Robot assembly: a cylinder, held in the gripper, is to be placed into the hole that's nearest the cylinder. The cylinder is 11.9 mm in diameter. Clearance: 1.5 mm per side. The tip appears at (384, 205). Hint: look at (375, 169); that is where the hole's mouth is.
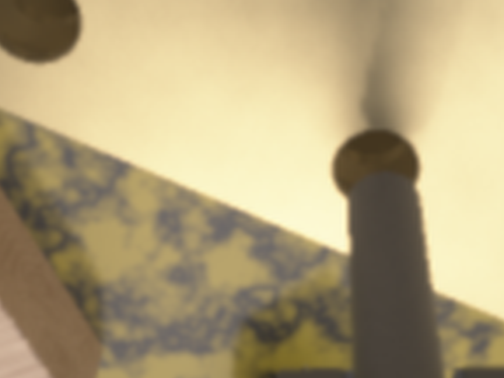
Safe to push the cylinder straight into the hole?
Yes. It's lined up and straight, so slide it straight in.

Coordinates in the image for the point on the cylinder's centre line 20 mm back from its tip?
(390, 275)

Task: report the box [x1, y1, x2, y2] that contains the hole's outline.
[330, 128, 420, 208]

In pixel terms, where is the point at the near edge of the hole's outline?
(372, 129)

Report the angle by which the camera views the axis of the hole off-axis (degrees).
28.9

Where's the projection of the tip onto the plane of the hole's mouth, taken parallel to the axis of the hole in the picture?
(381, 169)

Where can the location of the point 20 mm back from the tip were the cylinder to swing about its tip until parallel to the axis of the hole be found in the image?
(390, 275)

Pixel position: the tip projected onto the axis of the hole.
(378, 205)
